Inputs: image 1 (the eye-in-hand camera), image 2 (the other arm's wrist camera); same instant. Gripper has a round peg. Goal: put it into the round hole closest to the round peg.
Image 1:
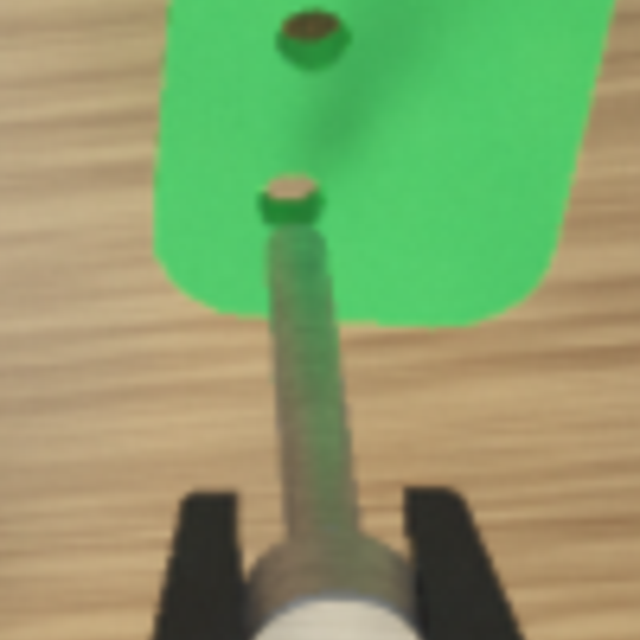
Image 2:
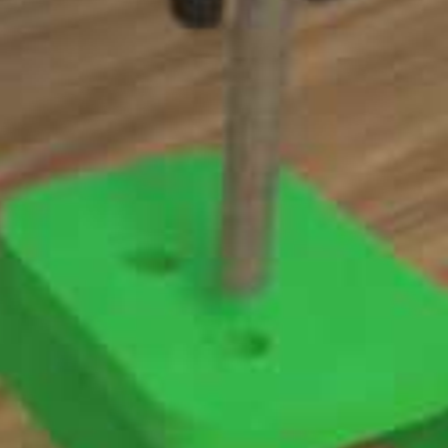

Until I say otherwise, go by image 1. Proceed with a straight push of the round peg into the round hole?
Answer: Yes. It's lined up and straight, so guide it straight in.
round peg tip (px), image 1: (296, 248)
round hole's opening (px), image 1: (291, 203)
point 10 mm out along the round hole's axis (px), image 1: (296, 254)
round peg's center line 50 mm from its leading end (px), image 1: (329, 593)
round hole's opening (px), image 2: (237, 340)
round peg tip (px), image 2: (242, 282)
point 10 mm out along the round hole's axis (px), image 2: (243, 274)
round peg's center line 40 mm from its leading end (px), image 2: (264, 7)
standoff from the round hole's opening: 8.8 mm
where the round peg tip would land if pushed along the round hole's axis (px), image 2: (237, 340)
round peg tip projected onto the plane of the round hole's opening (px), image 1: (291, 203)
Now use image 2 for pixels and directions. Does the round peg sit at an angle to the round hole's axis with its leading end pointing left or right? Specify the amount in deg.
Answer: 0.0 deg
